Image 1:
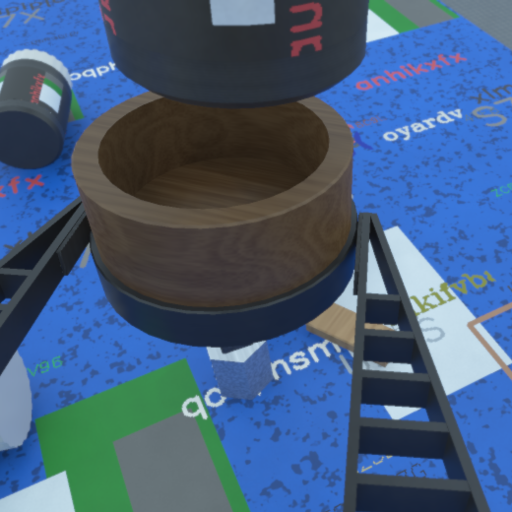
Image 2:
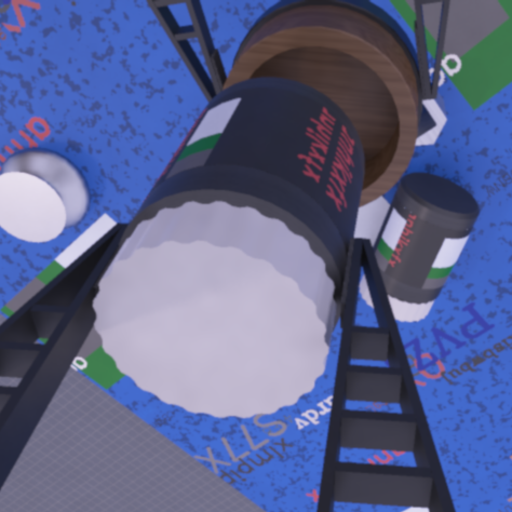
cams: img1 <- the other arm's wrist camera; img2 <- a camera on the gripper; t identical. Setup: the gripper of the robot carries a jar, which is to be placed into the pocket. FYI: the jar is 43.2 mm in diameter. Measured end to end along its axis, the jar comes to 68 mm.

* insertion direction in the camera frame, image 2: [0.06, -0.61, 0.79]
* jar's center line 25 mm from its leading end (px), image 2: [260, 209]
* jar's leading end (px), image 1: [242, 54]
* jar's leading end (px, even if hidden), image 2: [280, 158]
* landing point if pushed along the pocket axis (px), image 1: [251, 146]
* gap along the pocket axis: 18.7 mm
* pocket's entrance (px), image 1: [216, 140]
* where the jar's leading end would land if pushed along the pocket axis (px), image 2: [291, 126]
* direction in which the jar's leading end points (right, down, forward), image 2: [0.07, -0.61, 0.79]

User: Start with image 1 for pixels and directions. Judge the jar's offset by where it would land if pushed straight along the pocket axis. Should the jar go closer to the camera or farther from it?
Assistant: Farther

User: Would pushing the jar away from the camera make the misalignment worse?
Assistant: No
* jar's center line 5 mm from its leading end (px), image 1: [240, 25]
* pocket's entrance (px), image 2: [318, 128]

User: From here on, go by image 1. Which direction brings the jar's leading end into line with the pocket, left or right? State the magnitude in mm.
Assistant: 6.6 mm left

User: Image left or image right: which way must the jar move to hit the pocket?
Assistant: Image left
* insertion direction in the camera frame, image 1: [-0.03, 0.74, 0.67]
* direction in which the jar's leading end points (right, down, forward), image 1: [-0.04, 0.74, 0.67]
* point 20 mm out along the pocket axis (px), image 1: [202, 41]

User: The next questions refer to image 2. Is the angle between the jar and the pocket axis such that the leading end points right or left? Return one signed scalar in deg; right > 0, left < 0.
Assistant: 1

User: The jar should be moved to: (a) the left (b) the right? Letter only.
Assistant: b

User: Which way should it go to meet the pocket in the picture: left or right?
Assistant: Right
